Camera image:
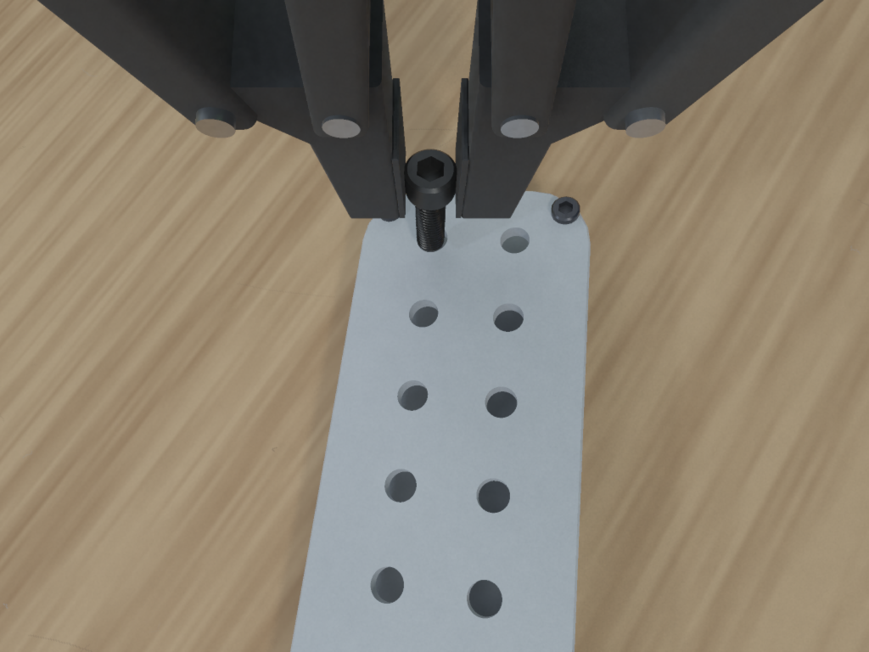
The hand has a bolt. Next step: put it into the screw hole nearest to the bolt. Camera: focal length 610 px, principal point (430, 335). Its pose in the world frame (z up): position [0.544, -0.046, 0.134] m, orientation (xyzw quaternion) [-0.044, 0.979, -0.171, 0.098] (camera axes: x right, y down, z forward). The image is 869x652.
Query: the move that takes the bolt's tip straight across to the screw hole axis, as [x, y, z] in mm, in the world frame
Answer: [0.4, -2.8, 0.0]
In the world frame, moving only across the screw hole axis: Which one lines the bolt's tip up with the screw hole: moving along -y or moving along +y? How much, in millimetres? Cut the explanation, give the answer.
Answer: 2.8 mm -y
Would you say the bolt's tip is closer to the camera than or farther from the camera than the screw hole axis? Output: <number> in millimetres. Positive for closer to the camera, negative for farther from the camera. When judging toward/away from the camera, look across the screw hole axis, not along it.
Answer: 2.7
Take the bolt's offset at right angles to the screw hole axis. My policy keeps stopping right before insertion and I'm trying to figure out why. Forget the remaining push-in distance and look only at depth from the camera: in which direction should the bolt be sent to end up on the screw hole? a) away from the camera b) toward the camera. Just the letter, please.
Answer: a
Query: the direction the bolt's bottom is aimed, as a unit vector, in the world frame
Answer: [0.18, 0.02, -0.98]
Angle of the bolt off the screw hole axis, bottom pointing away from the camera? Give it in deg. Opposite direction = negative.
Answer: 3.1
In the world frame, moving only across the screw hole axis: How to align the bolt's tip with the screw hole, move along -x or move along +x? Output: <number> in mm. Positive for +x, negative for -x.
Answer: 0.4
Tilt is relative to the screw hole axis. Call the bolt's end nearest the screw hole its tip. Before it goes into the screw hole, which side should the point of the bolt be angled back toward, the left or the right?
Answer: It should be angled back toward the right.
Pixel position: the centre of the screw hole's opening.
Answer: (433, 238)
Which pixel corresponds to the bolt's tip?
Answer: (430, 240)
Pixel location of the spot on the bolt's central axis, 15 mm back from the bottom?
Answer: (430, 201)
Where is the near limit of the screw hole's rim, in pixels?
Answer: (437, 250)
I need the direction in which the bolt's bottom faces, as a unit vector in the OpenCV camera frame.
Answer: [0.00, 0.35, 0.94]
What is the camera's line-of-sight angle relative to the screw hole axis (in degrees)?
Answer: 30.9
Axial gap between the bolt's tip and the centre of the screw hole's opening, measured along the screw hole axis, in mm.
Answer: 4.1 mm
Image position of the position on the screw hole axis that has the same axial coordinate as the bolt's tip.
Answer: (430, 229)
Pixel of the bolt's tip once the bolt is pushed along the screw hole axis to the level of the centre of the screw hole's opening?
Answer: (433, 249)
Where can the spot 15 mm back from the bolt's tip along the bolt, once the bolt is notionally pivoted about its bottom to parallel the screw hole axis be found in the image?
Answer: (416, 202)
